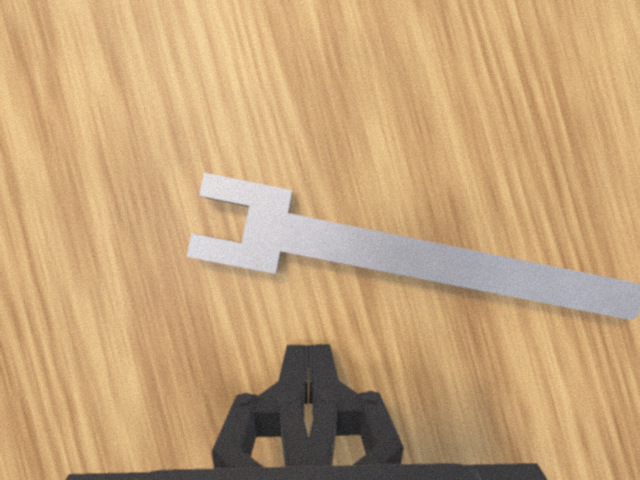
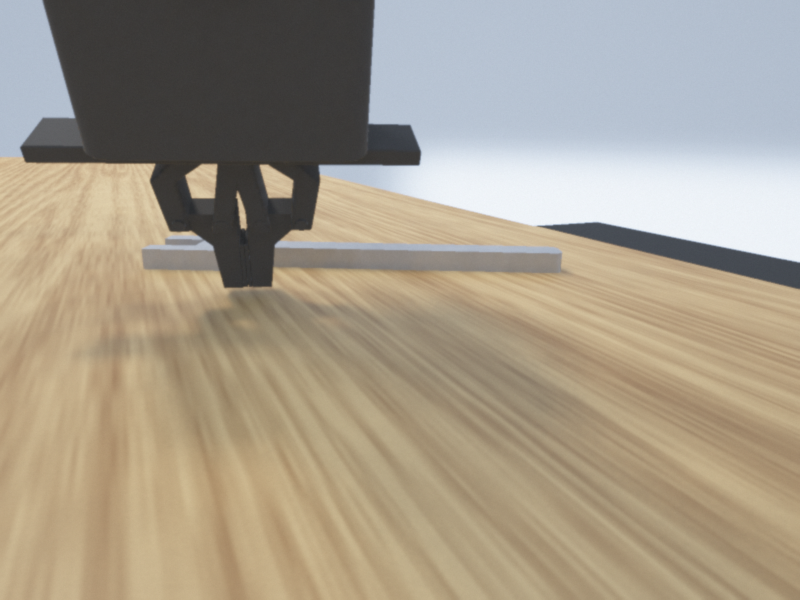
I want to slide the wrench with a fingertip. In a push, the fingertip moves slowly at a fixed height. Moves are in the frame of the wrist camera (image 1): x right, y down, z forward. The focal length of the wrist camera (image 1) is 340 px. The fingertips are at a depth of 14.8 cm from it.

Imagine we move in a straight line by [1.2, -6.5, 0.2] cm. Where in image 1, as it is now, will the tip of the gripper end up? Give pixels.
[335, 207]

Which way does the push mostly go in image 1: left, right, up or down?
up

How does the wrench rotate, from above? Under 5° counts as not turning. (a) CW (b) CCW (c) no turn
a

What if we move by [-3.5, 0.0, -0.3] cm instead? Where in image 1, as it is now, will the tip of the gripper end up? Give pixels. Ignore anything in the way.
[227, 357]
